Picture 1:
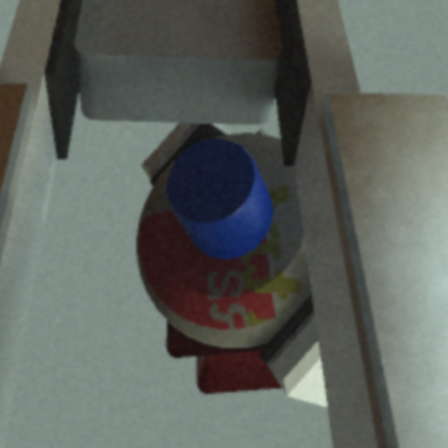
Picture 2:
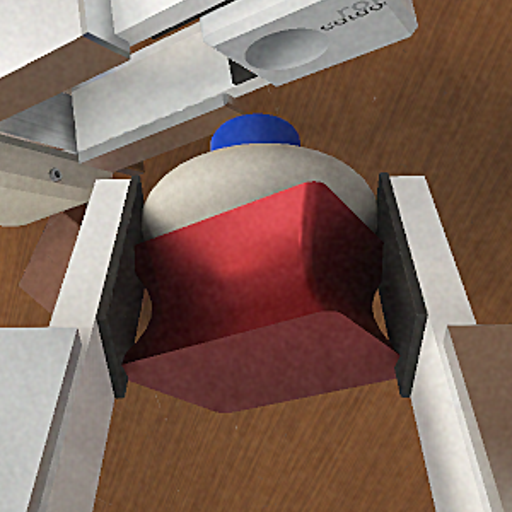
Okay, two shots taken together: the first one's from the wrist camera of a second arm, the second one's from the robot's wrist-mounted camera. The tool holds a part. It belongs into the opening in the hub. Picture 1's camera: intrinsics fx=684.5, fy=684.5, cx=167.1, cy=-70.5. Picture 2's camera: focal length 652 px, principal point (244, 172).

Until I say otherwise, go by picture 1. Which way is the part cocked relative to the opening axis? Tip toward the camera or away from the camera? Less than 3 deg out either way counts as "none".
Toward
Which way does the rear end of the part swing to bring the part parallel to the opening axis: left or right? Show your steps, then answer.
Tip at (210, 178)
50 mm back along its center line: (262, 276)
If it were straight, that would be at (201, 291)
The difference has a component of 59.8 px right
At about 3.74 px/mm, that's 59.8 / 3.74 = 16.0 mm
Its rear end leans asin(16.0 / 50) = 19° that way, so its tip points left
Answer: Left
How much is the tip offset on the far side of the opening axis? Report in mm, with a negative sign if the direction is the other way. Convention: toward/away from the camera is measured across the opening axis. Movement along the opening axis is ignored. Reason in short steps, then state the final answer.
Picture 1: tip at (210, 178), opening at (182, 74)
Picture 2: tip at (255, 140), opening at (286, 50)
Let g be the gap along the axis, d the offset away from picture 1's camera, and s the offset to the right in picture 1
s ≈ 7.3 mm
In picture 1 it looks 22.9 mm out along the axis: 0.68 g - 0.74 d + 0.03 s = 22.9
In picture 2 it looks -11.6 mm across the axis (right is positive): 0.91 d - 0.42 s = -11.6
Solving: g = 23.1 mm, d = -9.4 mm
Answer: -9.4
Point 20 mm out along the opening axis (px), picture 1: (180, 133)
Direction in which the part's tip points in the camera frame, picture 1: [-0.32, -0.74, -0.59]
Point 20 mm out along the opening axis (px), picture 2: (300, 122)
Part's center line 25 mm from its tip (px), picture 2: (260, 230)
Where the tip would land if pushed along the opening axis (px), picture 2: (241, 54)
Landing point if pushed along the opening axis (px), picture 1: (214, 110)
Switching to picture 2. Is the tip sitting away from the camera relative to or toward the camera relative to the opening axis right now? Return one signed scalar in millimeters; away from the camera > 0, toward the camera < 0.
-2.3
